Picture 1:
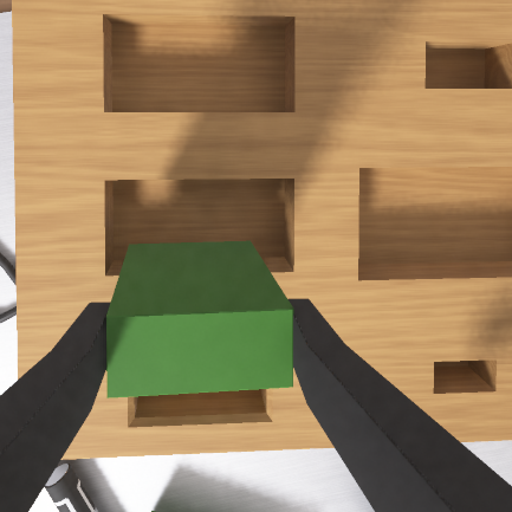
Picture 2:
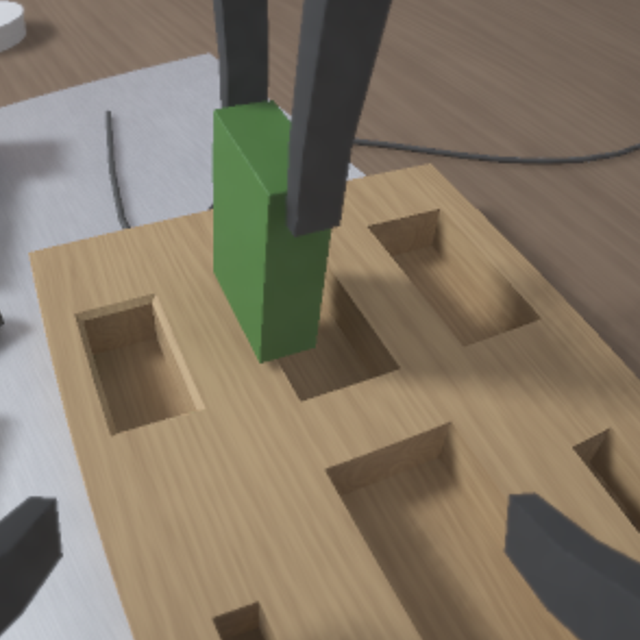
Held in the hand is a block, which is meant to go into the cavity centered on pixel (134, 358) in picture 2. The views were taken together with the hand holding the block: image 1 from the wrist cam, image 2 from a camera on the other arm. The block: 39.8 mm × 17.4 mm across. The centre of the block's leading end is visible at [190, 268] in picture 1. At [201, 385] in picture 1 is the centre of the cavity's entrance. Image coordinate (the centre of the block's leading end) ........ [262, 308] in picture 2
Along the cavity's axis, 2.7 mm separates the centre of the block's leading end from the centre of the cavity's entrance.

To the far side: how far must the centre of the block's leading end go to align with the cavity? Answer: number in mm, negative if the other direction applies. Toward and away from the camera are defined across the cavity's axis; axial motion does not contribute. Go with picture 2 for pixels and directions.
-14
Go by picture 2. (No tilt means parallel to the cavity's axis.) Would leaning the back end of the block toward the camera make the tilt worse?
Yes
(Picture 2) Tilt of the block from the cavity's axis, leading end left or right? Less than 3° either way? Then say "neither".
neither
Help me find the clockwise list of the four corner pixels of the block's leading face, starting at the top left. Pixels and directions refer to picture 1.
[129, 243], [250, 240], [250, 292], [129, 296]
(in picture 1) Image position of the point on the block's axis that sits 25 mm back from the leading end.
[194, 295]
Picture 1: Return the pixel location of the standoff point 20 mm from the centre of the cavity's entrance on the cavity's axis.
[202, 422]
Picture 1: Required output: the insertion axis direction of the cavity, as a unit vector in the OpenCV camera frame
[-0.06, -0.04, 1.00]
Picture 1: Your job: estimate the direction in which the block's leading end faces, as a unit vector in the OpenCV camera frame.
[-0.10, -0.03, 0.99]
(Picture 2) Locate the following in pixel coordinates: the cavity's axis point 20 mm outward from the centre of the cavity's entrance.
[126, 309]
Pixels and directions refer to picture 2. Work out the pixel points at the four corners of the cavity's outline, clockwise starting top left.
[81, 316], [151, 298], [196, 405], [116, 429]
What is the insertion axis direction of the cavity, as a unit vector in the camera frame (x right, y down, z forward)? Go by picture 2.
[-0.06, 0.75, 0.66]
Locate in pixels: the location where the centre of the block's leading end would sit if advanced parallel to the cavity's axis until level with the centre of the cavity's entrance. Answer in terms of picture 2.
[261, 315]
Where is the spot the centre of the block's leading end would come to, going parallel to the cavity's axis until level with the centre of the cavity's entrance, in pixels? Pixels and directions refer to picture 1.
[190, 265]
